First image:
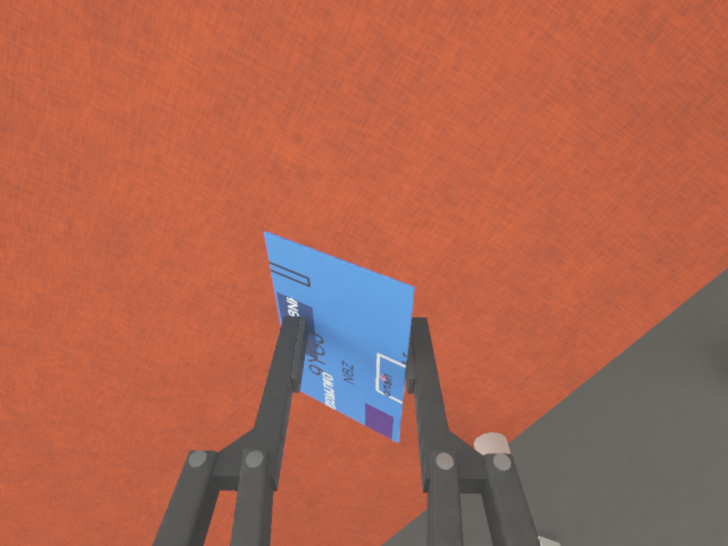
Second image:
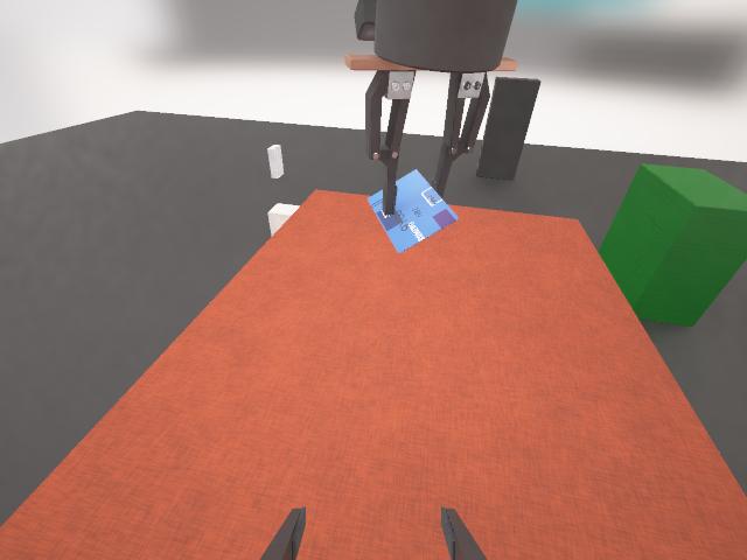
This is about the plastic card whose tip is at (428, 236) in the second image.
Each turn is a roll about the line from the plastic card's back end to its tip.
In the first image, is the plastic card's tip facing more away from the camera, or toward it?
away
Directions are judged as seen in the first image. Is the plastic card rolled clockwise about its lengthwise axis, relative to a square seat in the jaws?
yes
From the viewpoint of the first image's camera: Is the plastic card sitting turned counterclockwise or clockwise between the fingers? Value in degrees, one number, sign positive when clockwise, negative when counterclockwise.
30
